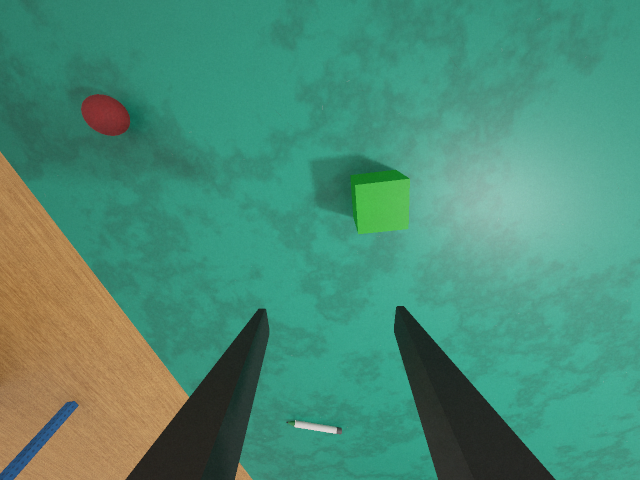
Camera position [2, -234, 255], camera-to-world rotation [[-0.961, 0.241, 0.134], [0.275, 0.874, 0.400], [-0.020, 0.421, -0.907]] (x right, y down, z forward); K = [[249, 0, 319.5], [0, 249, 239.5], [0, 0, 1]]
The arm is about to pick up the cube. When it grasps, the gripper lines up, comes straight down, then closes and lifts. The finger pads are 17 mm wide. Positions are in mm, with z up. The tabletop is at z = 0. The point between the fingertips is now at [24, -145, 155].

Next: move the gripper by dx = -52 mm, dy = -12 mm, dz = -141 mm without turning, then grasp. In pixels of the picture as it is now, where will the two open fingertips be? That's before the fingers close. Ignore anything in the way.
[342, 198] and [409, 196]

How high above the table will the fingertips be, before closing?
14 mm

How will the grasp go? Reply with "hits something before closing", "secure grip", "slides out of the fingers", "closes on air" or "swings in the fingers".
secure grip

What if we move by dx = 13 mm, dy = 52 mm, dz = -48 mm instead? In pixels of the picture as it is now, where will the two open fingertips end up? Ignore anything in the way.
[288, 328] and [372, 327]

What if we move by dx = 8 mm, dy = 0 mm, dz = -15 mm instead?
[260, 304] and [374, 301]

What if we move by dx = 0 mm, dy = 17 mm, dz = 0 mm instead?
[279, 342] and [399, 341]

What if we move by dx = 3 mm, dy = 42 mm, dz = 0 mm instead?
[288, 373] and [401, 372]

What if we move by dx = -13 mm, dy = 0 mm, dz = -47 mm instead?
[299, 267] and [396, 265]

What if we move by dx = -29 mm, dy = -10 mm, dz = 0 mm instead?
[316, 292] and [452, 289]

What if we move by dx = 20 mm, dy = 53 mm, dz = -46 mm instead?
[281, 334] and [365, 332]

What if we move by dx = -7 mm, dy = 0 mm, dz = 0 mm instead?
[280, 317] and [408, 314]
